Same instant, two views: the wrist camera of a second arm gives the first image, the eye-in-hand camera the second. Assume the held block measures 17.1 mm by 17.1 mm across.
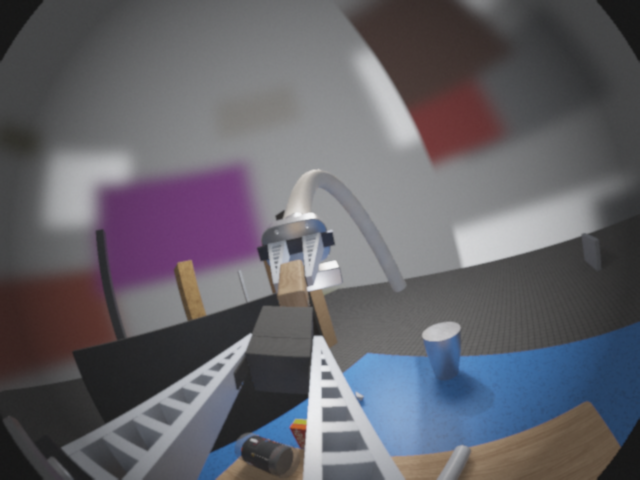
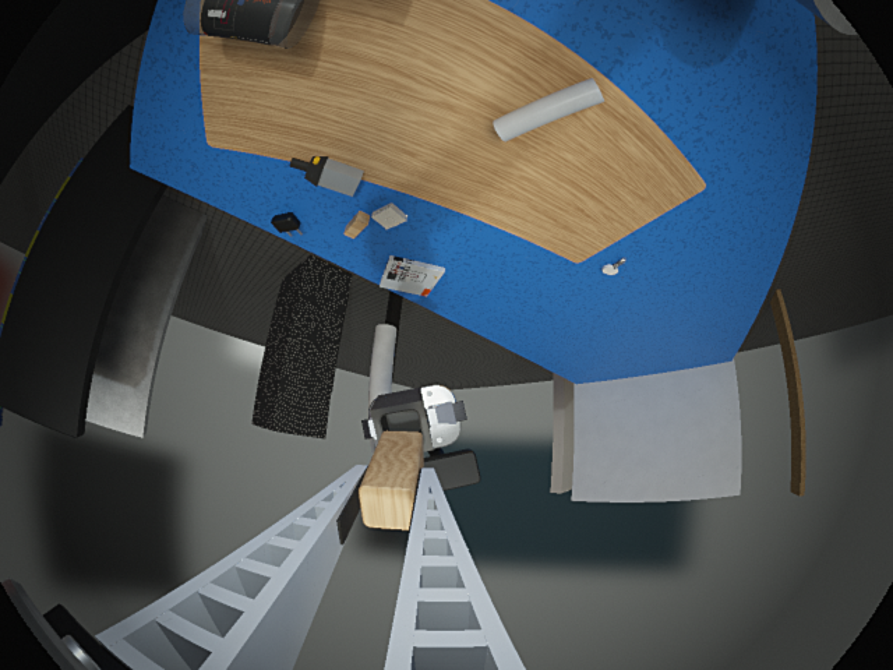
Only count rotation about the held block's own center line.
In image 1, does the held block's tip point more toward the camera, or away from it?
toward
